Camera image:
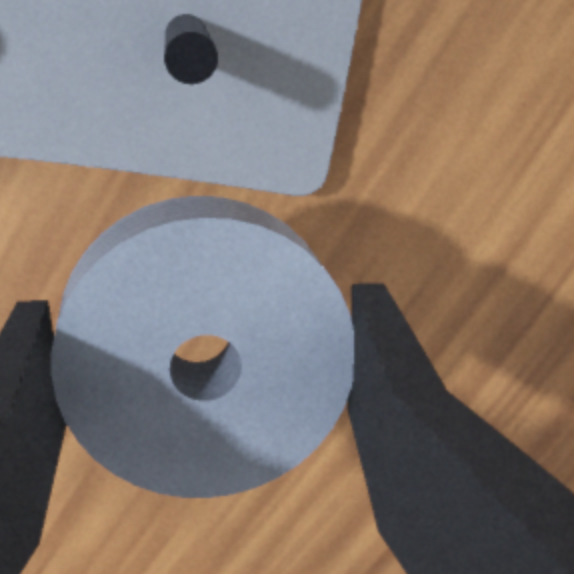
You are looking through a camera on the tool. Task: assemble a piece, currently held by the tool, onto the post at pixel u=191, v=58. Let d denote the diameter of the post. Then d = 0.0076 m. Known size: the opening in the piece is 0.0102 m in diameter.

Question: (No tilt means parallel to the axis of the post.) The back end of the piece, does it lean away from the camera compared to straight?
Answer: No
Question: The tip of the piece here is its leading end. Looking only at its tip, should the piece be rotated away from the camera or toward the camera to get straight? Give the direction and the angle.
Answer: Toward the camera, 4°
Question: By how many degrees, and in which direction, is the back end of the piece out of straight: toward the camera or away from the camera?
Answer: 4°, toward the camera
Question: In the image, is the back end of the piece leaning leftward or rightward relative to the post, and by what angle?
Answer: Rightward, 3°
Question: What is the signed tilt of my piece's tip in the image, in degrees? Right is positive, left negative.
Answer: -3°
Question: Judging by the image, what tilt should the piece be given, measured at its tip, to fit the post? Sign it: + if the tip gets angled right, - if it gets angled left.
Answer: 3°
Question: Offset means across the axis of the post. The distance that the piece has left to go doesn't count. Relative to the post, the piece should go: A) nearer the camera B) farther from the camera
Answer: A
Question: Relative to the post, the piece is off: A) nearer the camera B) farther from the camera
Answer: B
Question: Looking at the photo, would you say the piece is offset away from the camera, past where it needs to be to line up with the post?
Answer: Yes
